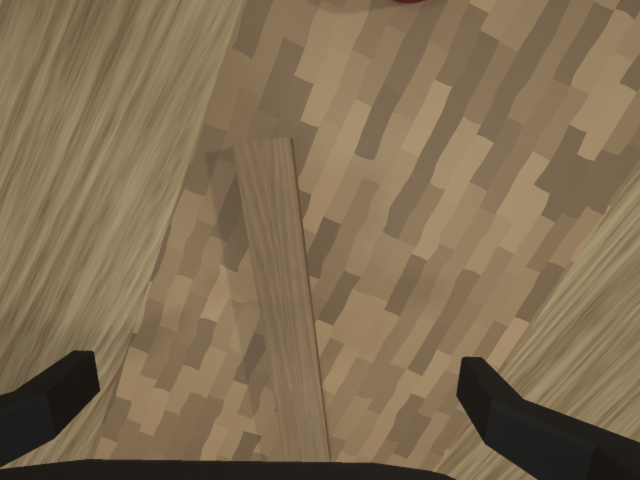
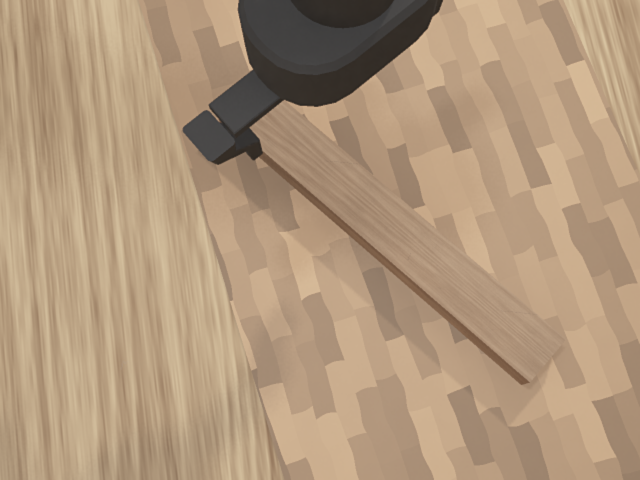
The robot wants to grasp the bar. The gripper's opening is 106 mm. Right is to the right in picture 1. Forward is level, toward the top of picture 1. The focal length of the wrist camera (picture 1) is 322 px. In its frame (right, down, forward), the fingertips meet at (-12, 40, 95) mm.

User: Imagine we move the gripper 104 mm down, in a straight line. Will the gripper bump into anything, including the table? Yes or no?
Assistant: No

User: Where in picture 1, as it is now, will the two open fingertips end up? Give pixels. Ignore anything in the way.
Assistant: (211, 261) and (386, 265)

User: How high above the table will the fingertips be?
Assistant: 29 mm
